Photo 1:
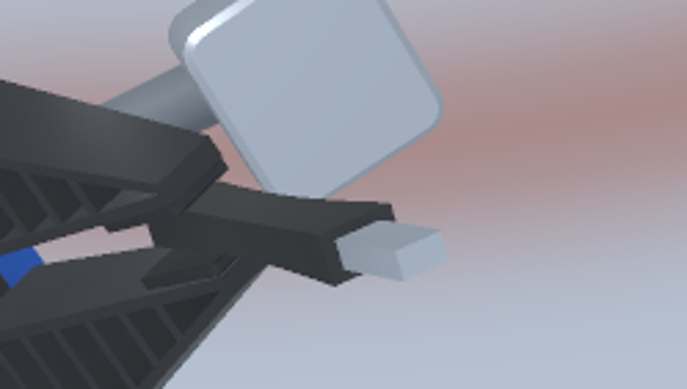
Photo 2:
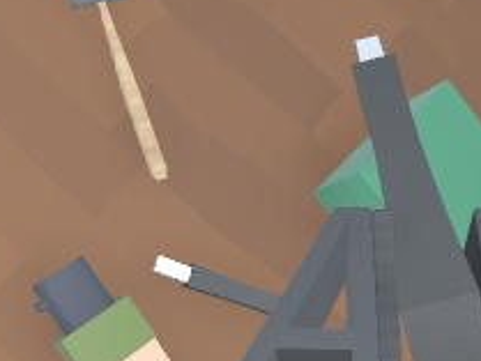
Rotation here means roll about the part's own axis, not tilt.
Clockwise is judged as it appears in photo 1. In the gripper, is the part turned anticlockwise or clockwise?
Clockwise

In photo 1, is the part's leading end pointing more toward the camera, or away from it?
Toward

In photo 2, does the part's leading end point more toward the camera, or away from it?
Away

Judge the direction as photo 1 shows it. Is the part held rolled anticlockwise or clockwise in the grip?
Clockwise
